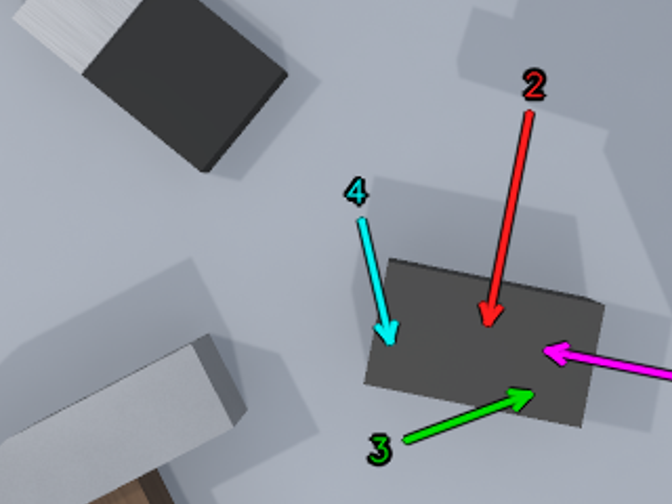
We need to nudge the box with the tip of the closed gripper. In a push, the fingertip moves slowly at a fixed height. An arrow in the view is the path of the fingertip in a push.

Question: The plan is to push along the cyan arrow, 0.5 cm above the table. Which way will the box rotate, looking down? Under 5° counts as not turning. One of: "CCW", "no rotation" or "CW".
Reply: CCW
